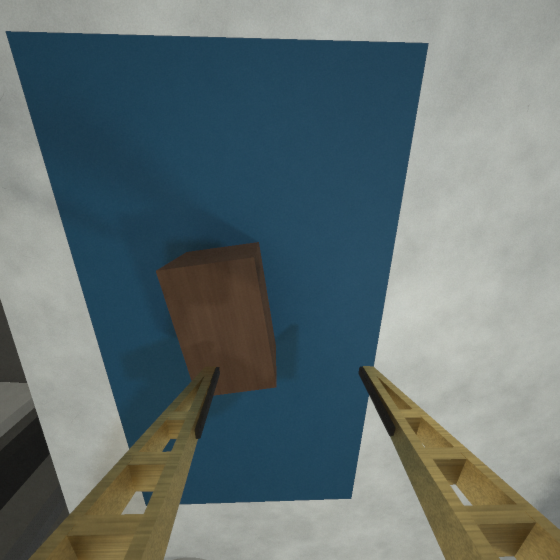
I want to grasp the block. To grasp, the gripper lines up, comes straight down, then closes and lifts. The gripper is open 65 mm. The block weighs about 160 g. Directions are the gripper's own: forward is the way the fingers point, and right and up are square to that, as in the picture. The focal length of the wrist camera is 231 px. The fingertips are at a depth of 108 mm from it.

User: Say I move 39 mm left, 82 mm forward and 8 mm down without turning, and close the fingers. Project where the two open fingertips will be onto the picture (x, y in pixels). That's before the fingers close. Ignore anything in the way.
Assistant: [193, 307] and [274, 307]

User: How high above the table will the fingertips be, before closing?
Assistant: 8 mm

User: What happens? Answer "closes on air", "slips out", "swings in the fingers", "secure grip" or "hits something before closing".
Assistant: secure grip
